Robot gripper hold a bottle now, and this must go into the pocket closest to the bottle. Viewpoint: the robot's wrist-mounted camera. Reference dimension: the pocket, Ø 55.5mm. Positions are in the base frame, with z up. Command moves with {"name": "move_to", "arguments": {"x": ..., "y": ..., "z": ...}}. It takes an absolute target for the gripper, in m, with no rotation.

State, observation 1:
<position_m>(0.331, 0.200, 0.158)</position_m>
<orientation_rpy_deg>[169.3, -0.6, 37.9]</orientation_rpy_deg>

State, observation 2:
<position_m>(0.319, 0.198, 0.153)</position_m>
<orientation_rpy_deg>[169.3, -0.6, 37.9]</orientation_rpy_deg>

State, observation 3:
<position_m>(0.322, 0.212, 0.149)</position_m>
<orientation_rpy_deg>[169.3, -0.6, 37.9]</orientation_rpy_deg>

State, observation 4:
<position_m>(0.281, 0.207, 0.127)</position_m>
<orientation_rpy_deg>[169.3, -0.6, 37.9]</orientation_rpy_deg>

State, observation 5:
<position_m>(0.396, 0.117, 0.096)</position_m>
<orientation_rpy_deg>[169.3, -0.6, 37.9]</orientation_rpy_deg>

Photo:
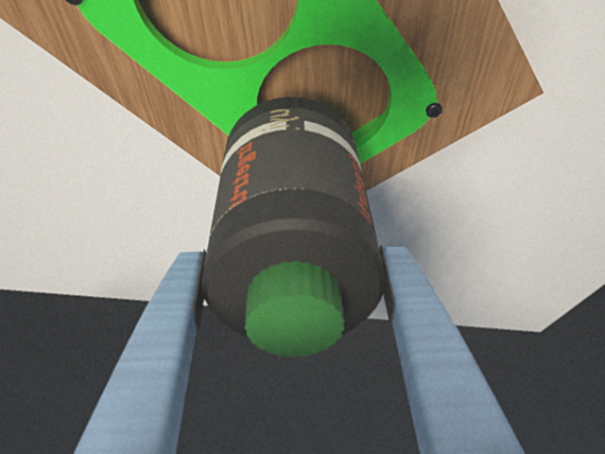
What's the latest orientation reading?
[169.3, -0.6, 37.9]
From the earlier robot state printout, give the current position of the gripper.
(0.396, 0.117, 0.096)
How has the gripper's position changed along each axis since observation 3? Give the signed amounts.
(0.074, -0.095, -0.053)
